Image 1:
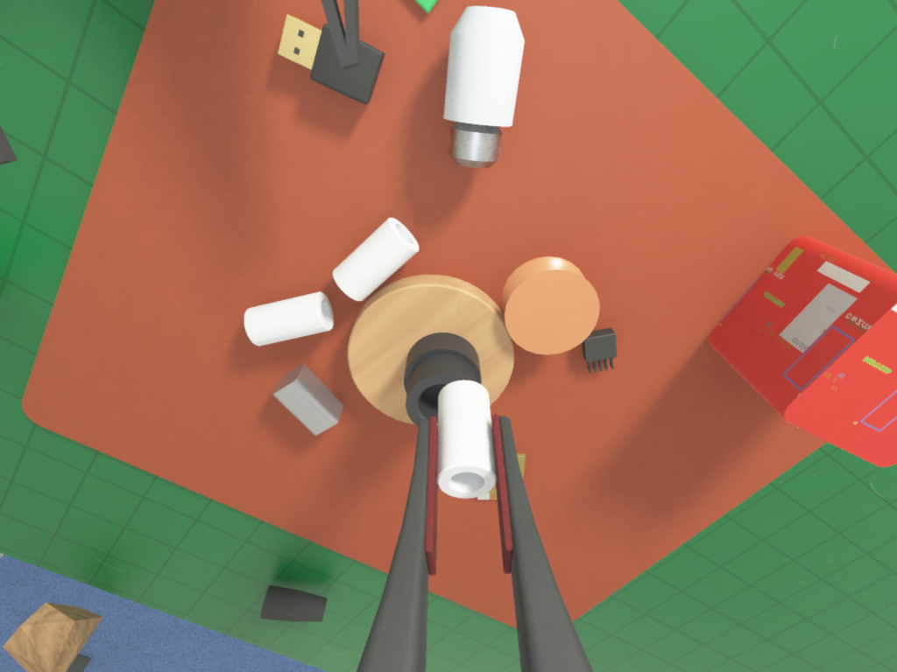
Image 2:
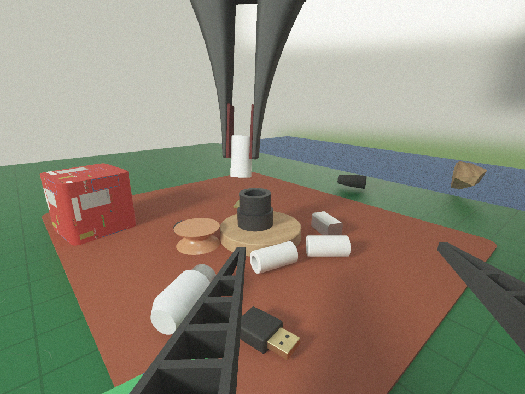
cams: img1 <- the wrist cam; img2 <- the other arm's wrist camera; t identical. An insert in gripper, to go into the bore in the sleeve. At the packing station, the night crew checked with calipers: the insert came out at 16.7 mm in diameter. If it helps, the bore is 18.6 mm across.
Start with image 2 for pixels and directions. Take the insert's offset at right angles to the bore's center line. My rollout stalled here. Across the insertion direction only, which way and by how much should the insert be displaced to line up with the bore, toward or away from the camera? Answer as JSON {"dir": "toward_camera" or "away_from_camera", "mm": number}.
{"dir": "away_from_camera", "mm": 14}
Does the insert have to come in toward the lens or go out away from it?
out
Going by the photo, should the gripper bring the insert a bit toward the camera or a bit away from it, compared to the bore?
A bit away from the camera, 14 mm.
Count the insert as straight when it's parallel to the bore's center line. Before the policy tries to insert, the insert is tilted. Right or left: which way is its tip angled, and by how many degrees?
Left, 3 degrees
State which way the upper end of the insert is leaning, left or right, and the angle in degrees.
Right, 3 degrees
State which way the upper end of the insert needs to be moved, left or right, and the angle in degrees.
Left, 3 degrees
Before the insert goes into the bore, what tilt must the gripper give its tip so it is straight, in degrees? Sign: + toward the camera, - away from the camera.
-10°
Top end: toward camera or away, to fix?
toward
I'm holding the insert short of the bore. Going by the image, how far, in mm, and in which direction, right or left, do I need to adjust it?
12 mm, right
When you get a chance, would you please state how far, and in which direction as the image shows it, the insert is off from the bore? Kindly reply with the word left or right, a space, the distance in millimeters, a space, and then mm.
left 12 mm
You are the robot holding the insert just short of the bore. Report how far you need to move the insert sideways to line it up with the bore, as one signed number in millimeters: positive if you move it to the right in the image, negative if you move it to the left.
+12 mm
